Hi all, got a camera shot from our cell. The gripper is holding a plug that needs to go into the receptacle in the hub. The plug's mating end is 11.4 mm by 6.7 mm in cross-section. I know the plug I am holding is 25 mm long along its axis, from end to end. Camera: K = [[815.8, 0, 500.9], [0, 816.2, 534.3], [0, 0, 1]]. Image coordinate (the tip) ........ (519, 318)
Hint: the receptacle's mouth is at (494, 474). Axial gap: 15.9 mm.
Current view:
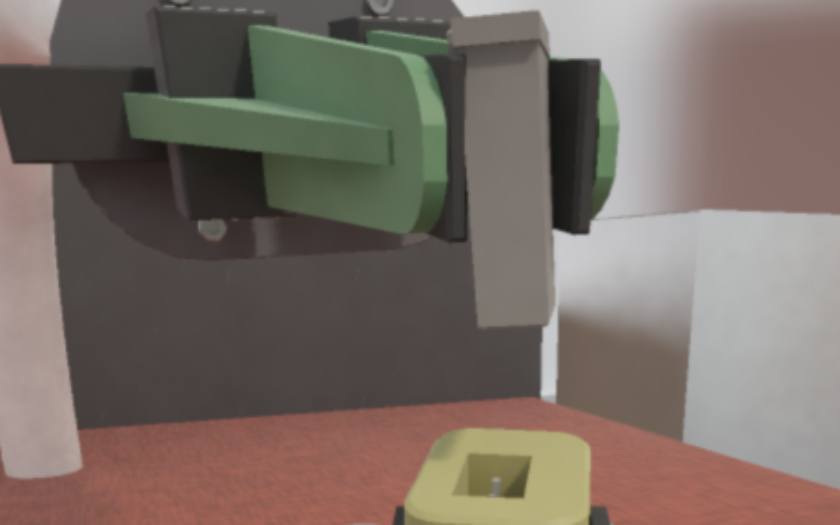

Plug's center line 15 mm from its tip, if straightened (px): (522, 152)

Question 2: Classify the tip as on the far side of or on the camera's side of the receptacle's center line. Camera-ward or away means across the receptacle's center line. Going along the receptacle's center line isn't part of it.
Far side

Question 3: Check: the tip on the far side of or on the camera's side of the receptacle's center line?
Far side
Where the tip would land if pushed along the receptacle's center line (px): (516, 466)
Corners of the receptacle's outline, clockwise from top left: (468, 452), (532, 455), (523, 499), (451, 495)

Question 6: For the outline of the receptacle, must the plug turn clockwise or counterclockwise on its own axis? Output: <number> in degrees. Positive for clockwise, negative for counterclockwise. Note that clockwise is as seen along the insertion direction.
-1
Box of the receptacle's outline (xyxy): [451, 452, 532, 499]

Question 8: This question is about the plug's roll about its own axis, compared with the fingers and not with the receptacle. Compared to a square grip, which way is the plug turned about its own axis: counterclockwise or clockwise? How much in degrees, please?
Clockwise, 32°

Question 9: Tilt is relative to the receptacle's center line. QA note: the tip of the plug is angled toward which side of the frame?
Right

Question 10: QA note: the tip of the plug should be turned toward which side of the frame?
Left

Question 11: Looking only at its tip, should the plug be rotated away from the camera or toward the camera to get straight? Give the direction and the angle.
Away from the camera, 3°

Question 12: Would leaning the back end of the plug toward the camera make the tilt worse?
No

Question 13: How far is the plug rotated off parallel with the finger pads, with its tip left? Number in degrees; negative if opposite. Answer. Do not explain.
-2

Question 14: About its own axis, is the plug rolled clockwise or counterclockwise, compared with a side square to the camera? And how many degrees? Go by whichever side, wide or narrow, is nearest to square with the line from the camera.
Clockwise, 6°
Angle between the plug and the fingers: 84°
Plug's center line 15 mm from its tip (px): (510, 153)
